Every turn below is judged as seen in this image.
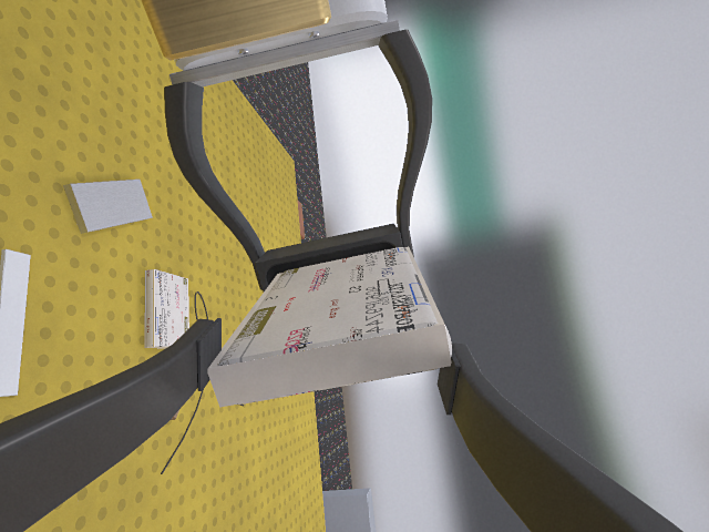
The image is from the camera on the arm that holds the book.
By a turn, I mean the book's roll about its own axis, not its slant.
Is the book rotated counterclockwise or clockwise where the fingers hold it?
Counterclockwise

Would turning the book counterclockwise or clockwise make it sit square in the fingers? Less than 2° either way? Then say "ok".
Clockwise
